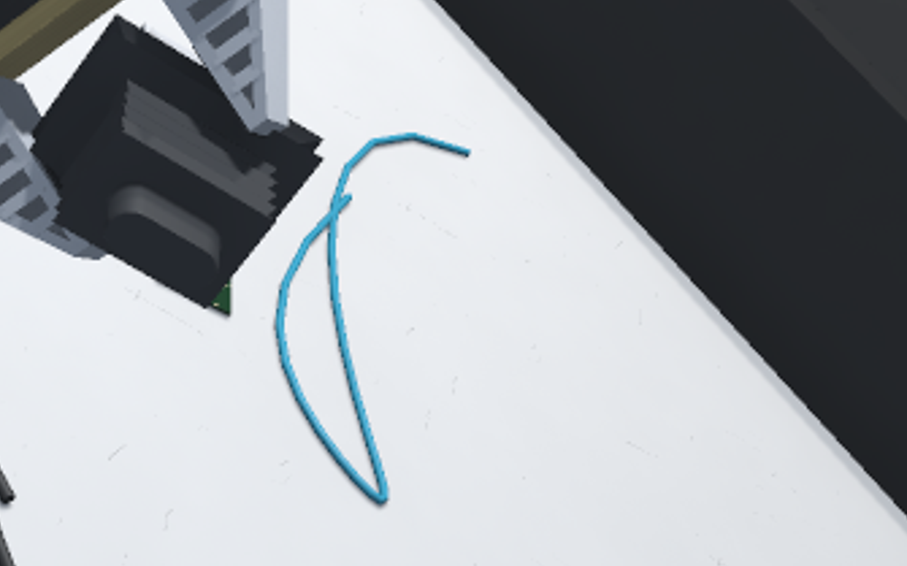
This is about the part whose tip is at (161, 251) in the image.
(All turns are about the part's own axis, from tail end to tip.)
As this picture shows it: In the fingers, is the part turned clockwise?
No

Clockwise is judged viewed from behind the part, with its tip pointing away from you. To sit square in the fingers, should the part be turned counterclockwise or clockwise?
Counterclockwise

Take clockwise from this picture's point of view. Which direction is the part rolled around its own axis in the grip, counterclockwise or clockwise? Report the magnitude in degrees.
19.3° counterclockwise

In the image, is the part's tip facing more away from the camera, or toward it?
Toward

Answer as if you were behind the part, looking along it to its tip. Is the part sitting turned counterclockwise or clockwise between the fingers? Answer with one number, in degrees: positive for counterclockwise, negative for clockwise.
-19.3
